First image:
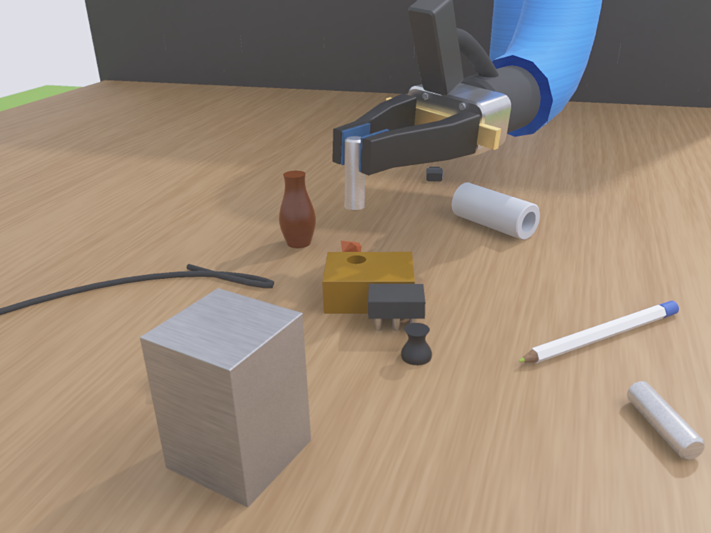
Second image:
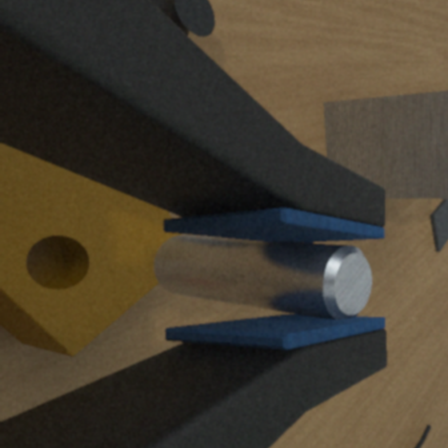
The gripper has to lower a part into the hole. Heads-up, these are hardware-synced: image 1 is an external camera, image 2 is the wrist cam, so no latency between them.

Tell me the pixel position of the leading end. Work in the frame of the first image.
(354, 208)
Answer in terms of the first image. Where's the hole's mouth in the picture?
(356, 259)
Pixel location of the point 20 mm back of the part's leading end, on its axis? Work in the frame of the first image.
(354, 180)
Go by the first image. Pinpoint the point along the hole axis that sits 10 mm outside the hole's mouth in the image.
(356, 247)
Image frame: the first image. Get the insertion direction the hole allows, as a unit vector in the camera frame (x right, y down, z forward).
[0.02, 0.89, 0.45]
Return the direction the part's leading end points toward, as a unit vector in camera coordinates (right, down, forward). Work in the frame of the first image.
[-0.01, 0.91, 0.41]
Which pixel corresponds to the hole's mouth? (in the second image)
(59, 262)
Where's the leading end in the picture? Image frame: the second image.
(180, 265)
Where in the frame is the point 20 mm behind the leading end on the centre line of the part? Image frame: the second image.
(241, 271)
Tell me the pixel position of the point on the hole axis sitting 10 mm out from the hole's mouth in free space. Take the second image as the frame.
(82, 265)
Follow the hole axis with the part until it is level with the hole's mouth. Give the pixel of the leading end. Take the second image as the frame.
(73, 254)
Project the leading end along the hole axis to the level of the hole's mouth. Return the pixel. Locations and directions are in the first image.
(355, 261)
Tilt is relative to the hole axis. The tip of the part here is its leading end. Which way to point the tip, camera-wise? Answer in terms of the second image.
Toward the camera.
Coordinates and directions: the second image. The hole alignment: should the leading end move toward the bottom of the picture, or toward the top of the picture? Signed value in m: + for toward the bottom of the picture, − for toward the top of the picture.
0.0026
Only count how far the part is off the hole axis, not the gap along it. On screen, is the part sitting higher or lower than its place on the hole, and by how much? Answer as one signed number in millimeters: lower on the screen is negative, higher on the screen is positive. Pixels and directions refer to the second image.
+2.6 mm
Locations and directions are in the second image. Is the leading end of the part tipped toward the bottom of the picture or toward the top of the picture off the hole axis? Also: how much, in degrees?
0°
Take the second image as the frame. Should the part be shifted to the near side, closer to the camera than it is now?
Yes
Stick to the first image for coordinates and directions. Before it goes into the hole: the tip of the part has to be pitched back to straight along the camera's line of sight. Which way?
Away from the lens
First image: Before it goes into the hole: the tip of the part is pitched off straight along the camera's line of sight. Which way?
Toward the lens
